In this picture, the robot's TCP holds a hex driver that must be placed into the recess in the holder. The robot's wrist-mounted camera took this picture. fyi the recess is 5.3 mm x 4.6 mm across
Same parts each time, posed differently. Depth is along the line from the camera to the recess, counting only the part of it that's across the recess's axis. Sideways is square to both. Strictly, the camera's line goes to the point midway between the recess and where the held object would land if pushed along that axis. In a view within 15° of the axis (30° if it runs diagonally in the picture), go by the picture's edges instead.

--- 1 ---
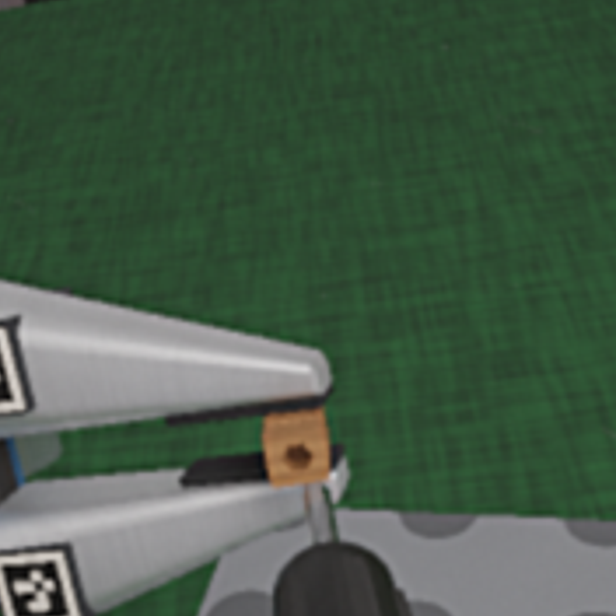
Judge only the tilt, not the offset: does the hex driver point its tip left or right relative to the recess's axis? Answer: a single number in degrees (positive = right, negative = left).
-3
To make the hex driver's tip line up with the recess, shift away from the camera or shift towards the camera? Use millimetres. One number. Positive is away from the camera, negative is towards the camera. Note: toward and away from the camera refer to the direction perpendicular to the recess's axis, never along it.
-2.0
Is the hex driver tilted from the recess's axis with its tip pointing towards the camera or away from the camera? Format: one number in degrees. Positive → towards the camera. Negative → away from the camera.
0
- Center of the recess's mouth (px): (297, 458)
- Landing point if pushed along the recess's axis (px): (315, 469)

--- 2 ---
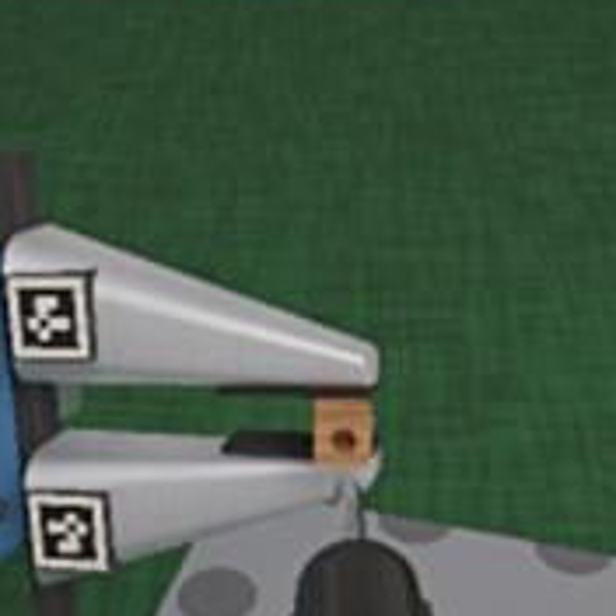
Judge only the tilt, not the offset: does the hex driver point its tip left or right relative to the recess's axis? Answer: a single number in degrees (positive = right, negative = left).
0
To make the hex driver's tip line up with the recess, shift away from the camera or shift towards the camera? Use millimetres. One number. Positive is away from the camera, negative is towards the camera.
0.0
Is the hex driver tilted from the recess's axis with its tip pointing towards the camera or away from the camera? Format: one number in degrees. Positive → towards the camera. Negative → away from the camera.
0
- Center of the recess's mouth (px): (343, 442)
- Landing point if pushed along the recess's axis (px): (343, 442)

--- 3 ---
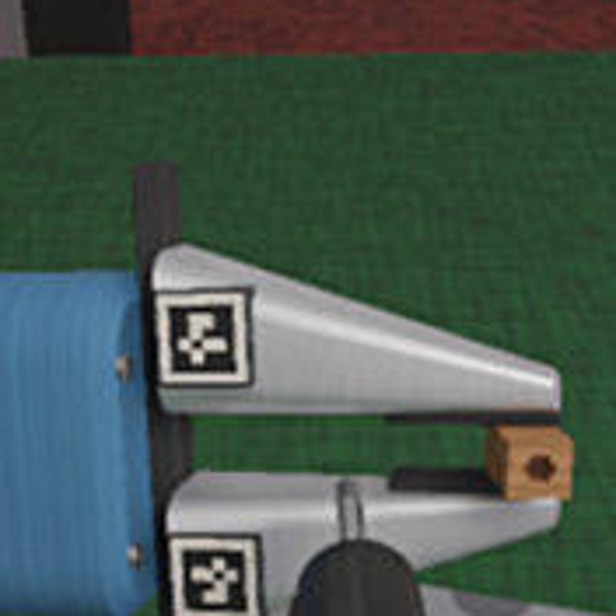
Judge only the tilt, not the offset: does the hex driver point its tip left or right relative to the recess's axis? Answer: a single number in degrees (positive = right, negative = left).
+4
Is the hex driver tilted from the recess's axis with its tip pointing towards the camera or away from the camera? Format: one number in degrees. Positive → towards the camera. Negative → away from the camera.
+4
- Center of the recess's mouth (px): (539, 470)
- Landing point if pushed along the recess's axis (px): (347, 486)

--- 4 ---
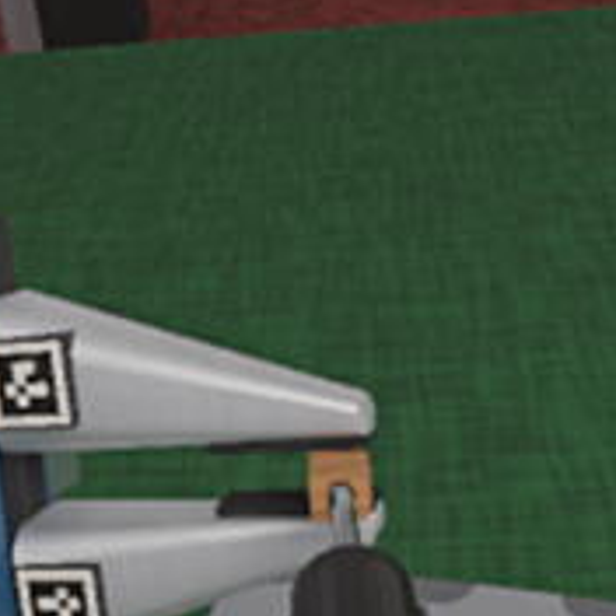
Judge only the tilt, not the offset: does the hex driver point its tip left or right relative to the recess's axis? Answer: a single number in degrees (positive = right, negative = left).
-1
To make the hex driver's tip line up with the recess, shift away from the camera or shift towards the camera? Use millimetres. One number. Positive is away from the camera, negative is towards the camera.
+2.9
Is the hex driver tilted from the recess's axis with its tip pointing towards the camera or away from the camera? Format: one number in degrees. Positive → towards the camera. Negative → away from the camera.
+2
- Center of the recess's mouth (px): (340, 495)
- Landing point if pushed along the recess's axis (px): (339, 479)

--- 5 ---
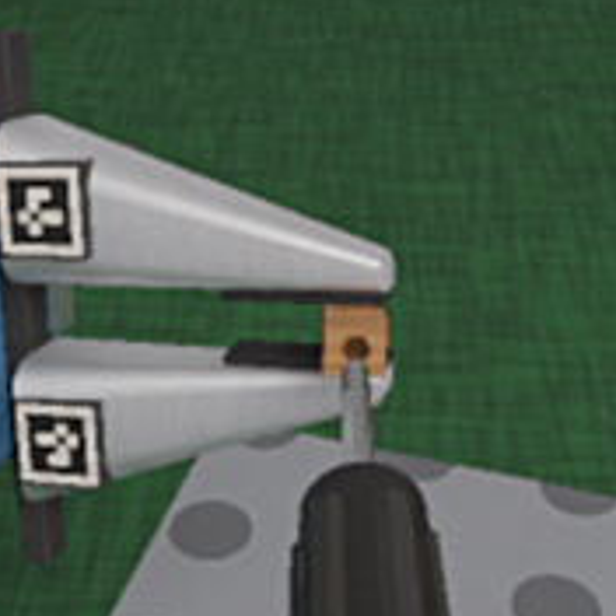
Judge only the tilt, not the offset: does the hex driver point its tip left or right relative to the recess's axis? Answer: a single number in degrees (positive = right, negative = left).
+2
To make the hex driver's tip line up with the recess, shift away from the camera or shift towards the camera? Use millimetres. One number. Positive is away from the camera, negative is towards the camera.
+1.4
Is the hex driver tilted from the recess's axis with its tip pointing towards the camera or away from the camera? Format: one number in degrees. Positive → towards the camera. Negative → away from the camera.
+10
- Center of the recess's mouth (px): (355, 350)
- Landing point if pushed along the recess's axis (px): (351, 343)

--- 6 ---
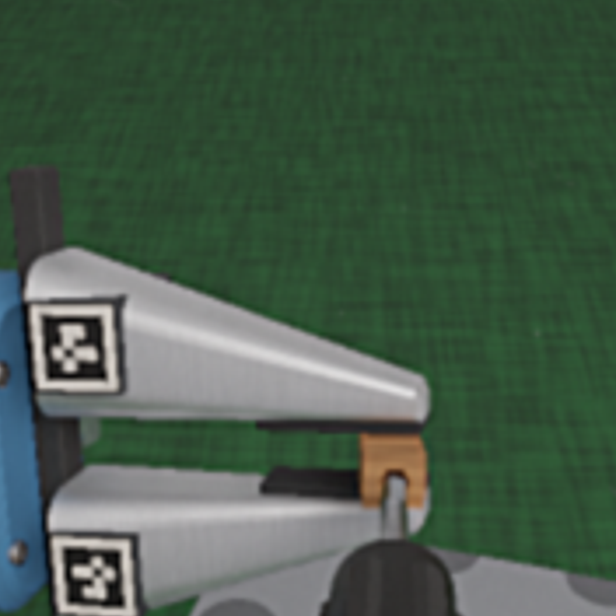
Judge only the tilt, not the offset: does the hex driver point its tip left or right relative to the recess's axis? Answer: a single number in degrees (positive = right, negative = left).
+4
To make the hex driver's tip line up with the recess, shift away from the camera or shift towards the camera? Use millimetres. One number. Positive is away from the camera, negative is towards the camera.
+1.4
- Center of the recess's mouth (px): (394, 483)
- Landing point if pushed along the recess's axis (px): (391, 475)

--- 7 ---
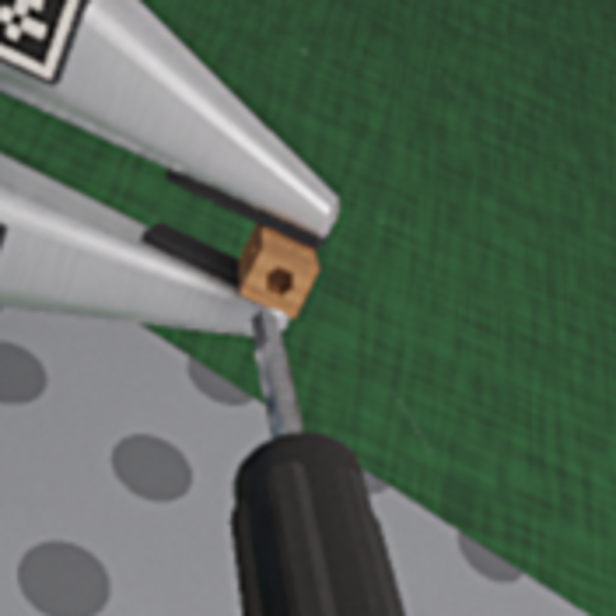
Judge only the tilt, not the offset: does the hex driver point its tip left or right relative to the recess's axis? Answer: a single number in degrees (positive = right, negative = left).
-4
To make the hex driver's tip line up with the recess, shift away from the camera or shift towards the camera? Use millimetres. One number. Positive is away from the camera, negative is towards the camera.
+1.4
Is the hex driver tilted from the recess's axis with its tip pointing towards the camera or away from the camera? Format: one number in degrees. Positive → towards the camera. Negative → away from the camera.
+11
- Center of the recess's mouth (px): (279, 282)
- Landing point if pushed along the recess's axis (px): (261, 276)

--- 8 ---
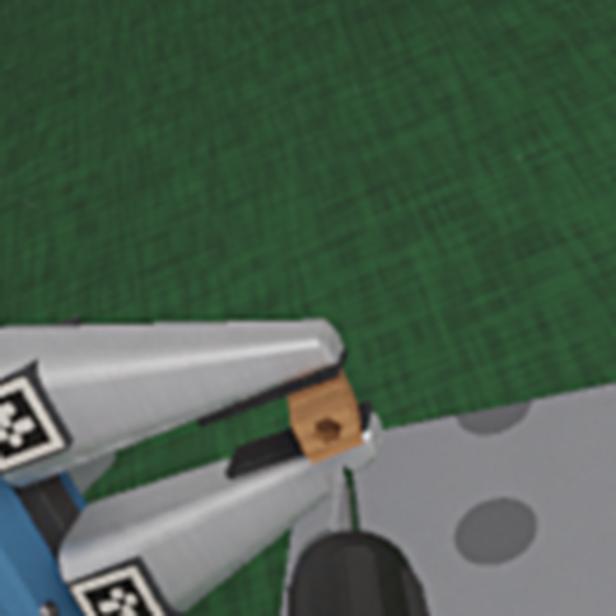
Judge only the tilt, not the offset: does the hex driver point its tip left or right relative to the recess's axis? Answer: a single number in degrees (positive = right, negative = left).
+1
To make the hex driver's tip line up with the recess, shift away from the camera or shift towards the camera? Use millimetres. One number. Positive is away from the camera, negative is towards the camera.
+0.1
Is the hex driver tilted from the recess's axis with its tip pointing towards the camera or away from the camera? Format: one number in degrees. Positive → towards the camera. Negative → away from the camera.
-3
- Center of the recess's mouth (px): (327, 432)
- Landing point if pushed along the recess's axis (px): (333, 430)
